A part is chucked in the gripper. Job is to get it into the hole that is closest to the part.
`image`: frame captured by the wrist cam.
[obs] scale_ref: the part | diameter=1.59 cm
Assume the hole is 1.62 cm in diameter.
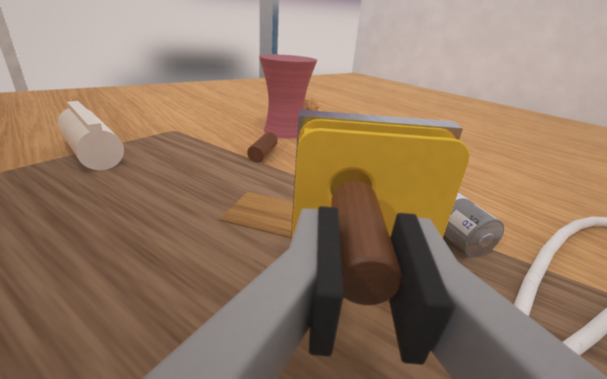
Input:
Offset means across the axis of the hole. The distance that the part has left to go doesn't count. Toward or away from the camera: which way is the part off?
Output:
Toward the camera
